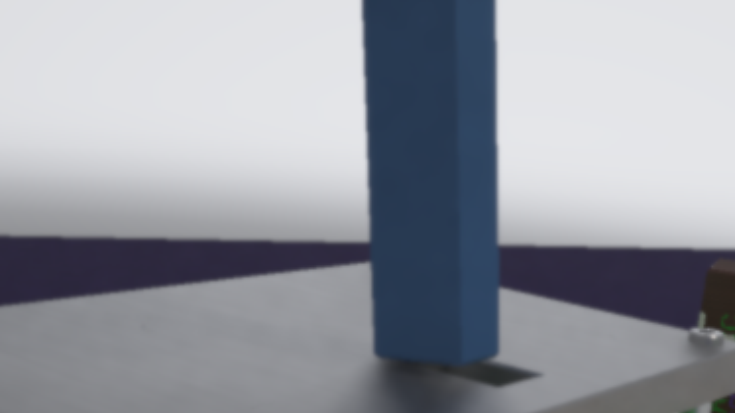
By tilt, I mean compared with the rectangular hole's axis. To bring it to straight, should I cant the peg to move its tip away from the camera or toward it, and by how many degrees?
Tip away from the camera, 5°

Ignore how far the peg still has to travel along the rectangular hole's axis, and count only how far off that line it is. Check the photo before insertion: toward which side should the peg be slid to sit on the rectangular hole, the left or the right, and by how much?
The right, 5 mm

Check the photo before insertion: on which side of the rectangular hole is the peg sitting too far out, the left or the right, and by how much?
The left, 5 mm

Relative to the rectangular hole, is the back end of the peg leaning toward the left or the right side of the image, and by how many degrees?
Toward the left side, 6 degrees
